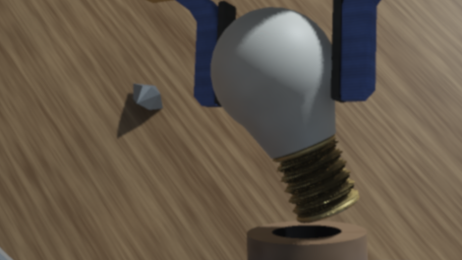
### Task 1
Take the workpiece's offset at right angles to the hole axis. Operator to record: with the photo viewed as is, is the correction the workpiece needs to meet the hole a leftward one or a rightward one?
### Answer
Leftward
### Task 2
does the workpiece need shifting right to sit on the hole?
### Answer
no
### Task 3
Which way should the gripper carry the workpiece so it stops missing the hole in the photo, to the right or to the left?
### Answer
It should carry it to the left.
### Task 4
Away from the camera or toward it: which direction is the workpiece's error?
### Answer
Toward the camera.
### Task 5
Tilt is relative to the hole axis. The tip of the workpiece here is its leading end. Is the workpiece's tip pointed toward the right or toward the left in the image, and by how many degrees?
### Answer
Toward the right, 20°
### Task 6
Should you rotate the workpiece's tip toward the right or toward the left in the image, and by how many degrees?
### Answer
Toward the left, 20°
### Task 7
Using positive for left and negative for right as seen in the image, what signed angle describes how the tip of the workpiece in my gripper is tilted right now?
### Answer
-20°
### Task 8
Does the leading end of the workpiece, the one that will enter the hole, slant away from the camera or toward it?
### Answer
away
